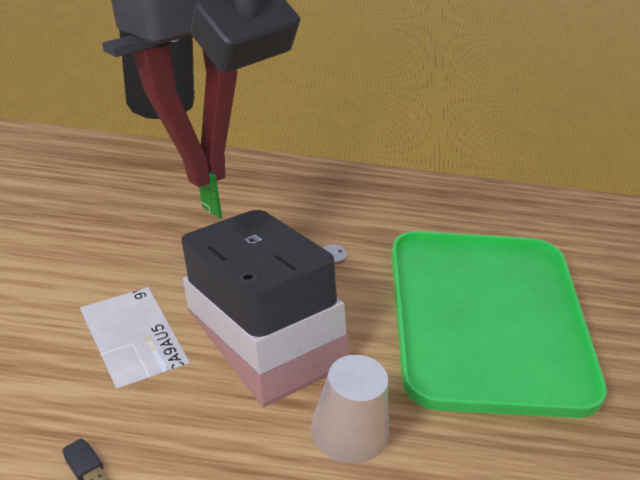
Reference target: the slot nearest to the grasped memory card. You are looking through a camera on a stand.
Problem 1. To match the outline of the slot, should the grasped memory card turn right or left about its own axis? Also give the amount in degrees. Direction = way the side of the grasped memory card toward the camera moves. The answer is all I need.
2° left
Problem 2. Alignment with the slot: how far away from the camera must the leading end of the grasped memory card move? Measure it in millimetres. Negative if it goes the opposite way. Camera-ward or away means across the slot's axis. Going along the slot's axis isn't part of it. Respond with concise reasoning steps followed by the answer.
Leading end at [212, 212], slot at [216, 252]
Gap along the axis ≈ 30.5 mm
Pushed straight in, it lands at [218, 251]
Its miss has a component of 1.1 px away from the camera
Scale that way ≈ 0.68 px/mm
Offset = 1.1 / 0.68 = 1.6 mm
Answer: -1.6
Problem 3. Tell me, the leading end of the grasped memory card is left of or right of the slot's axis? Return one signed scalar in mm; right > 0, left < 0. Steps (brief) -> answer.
Leading end at [212, 212], slot at [216, 252]
Gap along the axis ≈ 30.5 mm
Pushed straight in, it lands at [218, 251]
Its miss has a component of 1.3 px right
Scale that way ≈ 1.44 px/mm
Offset = 1.3 / 1.44 = 0.9 mm
Answer: 0.9
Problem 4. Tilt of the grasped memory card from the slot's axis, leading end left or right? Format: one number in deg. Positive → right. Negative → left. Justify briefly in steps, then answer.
Leading end at [212, 212]
20 mm back along its center line: [208, 186]
If it were straight, that would be at [208, 186]
The difference has a component of 0.2 px left
At about 1.5 px/mm, that's 0.2 / 1.5 = 0.1 mm
Its back end leans asin(0.1 / 20) = 0° that way
Answer: 0
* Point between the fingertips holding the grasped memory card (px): [207, 179]
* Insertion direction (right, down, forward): [0.07, 0.88, 0.48]
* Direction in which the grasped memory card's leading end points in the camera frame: [0.08, 0.87, 0.49]
